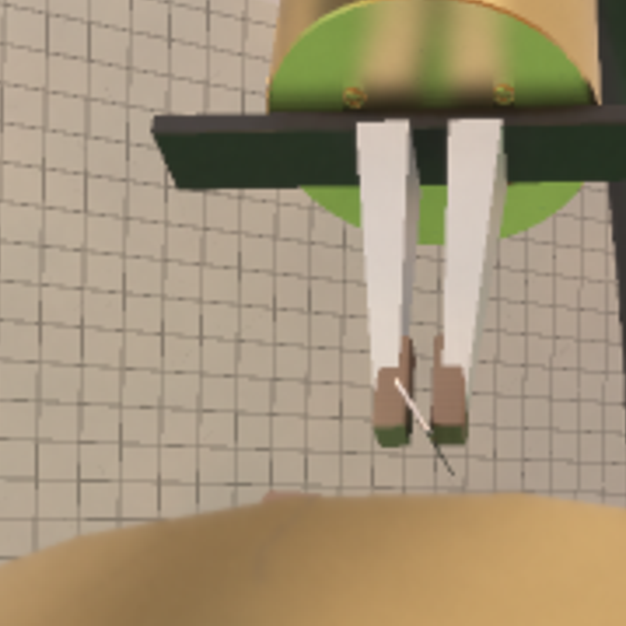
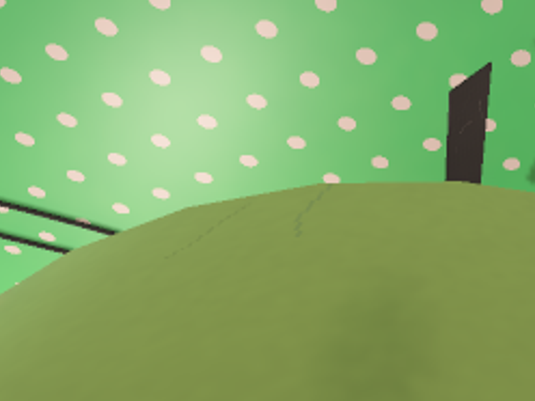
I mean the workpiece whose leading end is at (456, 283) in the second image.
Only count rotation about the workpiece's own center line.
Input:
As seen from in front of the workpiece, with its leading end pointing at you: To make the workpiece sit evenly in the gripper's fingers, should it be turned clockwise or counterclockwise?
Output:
clockwise
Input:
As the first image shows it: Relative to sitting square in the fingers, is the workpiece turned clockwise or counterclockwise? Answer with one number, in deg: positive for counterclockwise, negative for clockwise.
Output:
31.9
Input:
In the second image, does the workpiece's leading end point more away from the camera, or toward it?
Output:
away
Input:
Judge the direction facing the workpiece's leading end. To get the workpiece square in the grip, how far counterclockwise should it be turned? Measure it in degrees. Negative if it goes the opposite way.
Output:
-31.9
